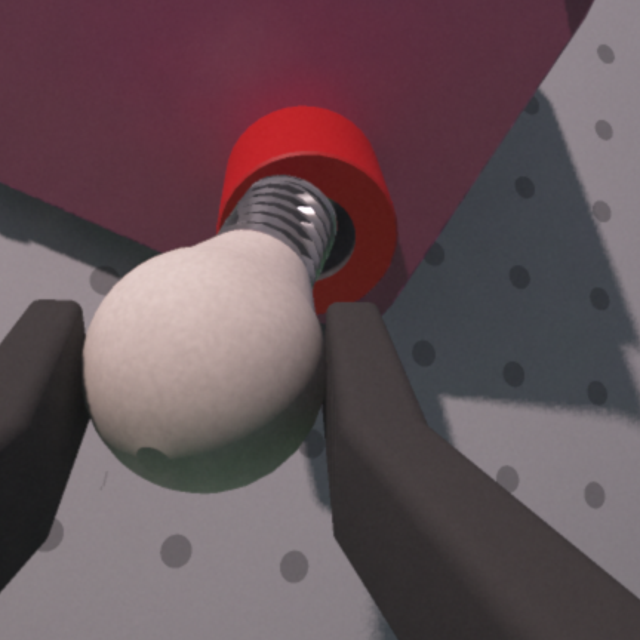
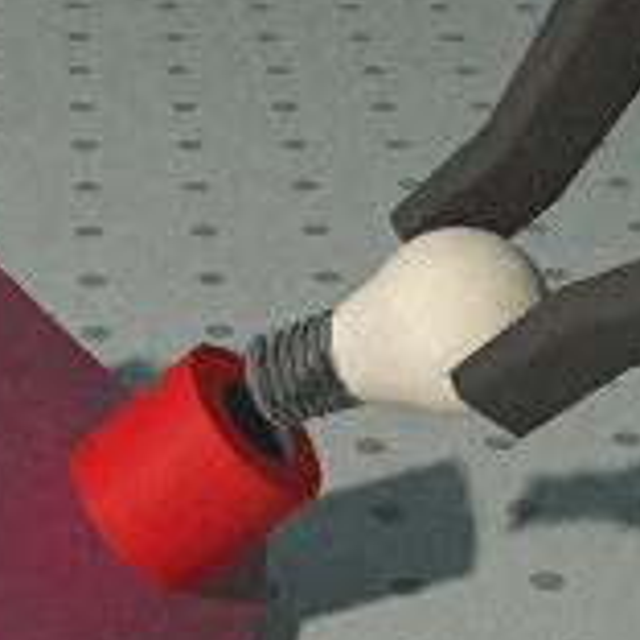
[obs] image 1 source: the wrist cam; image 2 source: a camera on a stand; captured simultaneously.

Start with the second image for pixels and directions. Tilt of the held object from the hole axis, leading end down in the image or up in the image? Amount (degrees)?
up, 19 deg
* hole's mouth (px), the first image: (307, 239)
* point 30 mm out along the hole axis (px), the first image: (316, 353)
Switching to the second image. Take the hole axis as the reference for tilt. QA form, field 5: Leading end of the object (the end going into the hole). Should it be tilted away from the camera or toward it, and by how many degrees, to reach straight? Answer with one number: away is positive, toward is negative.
-7°
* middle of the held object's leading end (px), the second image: (269, 381)
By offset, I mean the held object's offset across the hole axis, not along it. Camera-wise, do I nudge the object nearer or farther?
farther
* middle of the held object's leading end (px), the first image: (289, 217)
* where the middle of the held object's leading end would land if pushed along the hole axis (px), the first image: (289, 194)
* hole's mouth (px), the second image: (257, 419)
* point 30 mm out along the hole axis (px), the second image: (413, 294)
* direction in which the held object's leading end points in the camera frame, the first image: [0.30, -0.58, 0.76]
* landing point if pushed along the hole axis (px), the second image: (228, 414)
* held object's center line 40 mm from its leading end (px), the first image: (165, 439)
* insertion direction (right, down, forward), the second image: [-0.76, 0.57, 0.31]
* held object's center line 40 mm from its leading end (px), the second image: (527, 302)
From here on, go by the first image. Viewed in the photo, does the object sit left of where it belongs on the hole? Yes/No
Yes
